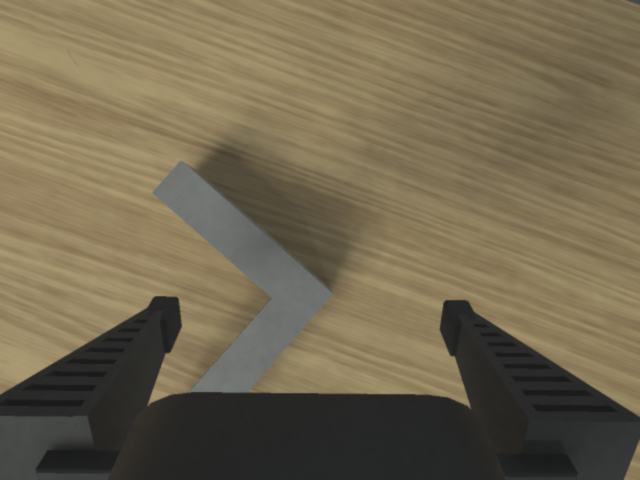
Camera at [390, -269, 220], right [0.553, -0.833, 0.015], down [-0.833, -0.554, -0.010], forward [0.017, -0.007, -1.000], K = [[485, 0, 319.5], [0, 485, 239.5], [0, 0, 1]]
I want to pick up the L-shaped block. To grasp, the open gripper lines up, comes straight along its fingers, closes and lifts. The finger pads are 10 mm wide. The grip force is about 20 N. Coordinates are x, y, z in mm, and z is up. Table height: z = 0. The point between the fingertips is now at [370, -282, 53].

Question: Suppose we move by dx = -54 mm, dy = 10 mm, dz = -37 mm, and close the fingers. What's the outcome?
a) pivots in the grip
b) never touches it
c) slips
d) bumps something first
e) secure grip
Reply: e

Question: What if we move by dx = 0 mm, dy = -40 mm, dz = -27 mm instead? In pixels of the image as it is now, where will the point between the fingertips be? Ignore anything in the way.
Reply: [395, 359]

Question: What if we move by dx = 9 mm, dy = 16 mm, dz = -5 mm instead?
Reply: [287, 266]
